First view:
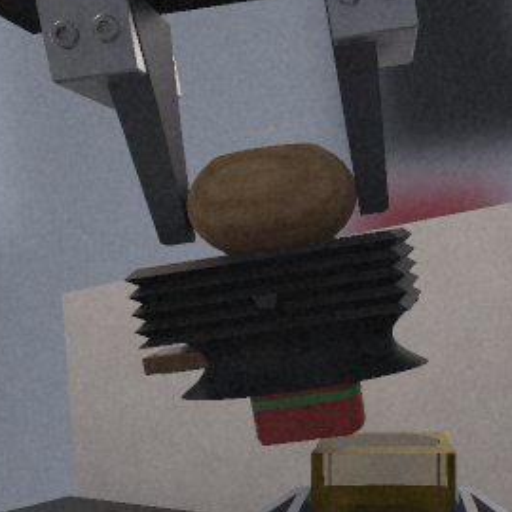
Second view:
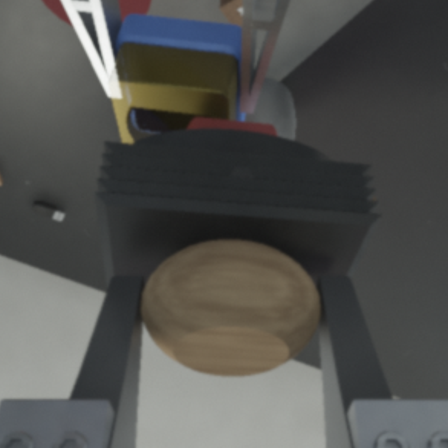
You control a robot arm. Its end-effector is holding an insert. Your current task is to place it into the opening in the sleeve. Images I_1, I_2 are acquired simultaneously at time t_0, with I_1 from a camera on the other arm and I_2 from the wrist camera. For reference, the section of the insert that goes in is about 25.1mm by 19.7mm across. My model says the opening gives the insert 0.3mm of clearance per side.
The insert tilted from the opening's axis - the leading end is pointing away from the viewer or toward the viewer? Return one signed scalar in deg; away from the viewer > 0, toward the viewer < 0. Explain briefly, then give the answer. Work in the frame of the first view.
If it were straight, the insert would be seen about 82° from end-on
It's seen about 75° from end-on
Its rear end leans 82 - 75 = 7° toward the viewer, so its leading end points away from the viewer
=> 7

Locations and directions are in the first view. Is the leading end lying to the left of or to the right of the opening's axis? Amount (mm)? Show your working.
Leading end at (312, 431), opening at (384, 441)
Gap along the axis ≈ 2.4 mm
Pushed straight in, it lands at (312, 442)
Its miss has a component of 71.8 px to the left
Scale that way ≈ 4.33 px/mm
Offset = 71.8 / 4.33 = 16.6 mm
=> left, 16.6 mm

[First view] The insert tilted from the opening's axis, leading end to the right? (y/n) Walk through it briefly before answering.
Leading end at (312, 431)
50 mm back along its center line: (275, 215)
If it were straight, that would be at (313, 215)
The difference has a component of 35.8 px to the left
At about 4.42 px/mm, that's 35.8 / 4.42 = 8.1 mm
Its rear end leans asin(8.1 / 50) = 9° that way, so its leading end points to the right
=> yes

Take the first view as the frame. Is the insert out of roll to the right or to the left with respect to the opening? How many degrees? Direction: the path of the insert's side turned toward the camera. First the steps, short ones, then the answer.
Across its leading end, its midline runs from (263, 438) to (363, 425)
Matched to the opening, that would run from (262, 439) to (363, 423)
So it's rolled about 6° to the left
=> left, 6°
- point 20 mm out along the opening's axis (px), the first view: (384, 355)
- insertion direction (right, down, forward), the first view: [0.00, 1.00, -0.03]
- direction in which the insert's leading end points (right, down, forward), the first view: [0.15, 0.98, 0.10]
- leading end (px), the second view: (231, 141)
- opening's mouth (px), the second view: (172, 132)
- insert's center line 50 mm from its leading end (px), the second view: (231, 296)
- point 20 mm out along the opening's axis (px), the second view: (156, 190)
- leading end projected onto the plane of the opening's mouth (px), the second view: (232, 135)
